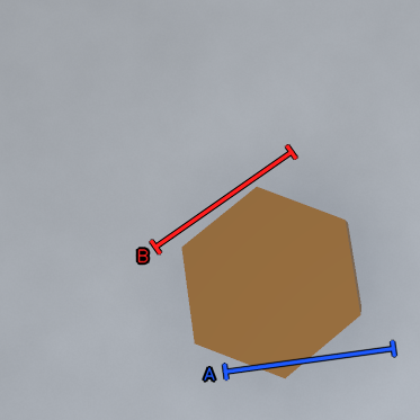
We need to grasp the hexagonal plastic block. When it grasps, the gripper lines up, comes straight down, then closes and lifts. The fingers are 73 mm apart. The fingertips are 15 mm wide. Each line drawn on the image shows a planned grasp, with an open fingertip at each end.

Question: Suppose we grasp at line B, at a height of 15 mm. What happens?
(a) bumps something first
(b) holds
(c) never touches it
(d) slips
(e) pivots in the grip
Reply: d
